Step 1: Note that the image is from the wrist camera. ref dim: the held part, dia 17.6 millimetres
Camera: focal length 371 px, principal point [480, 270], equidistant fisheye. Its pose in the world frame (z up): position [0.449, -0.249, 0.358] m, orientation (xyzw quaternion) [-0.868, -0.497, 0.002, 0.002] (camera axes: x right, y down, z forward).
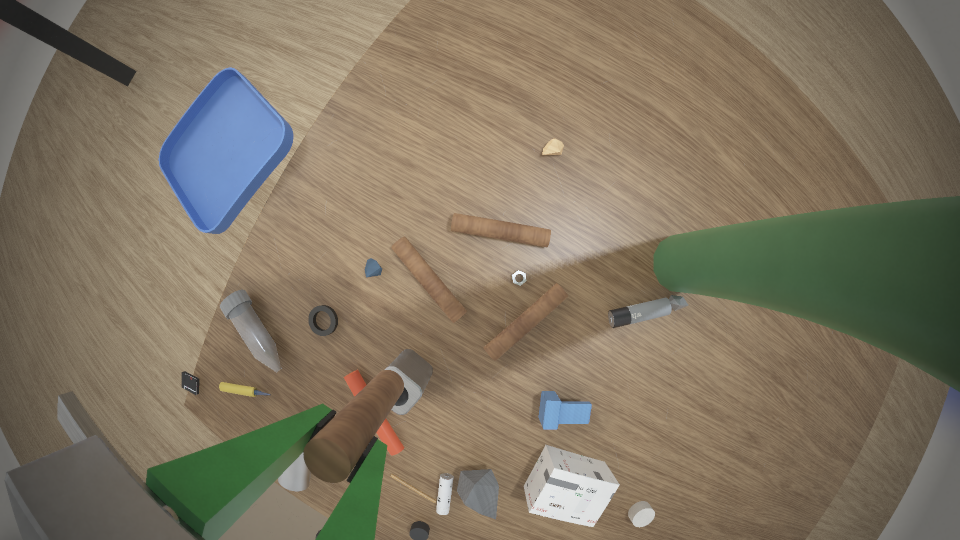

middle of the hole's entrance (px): [397, 395]
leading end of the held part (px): [389, 384]
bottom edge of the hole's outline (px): [397, 405]
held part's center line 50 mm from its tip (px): [362, 416]
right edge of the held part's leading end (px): [404, 385]
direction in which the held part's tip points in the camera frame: [0.00, 0.01, 1.00]
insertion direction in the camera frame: [0.00, 0.01, 1.00]
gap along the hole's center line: 87 mm
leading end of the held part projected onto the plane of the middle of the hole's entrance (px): [415, 352]
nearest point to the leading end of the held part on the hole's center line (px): [366, 440]
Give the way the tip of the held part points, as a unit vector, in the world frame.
[0.00, 0.00, -1.00]
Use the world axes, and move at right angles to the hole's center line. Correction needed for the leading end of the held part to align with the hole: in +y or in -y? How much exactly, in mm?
-y, 33 mm
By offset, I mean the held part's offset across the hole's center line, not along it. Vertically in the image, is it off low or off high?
High
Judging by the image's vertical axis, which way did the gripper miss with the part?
Up
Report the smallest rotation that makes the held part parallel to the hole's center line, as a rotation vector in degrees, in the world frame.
[0, 0, 0]
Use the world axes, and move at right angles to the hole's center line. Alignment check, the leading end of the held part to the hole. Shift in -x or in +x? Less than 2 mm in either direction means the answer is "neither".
+x
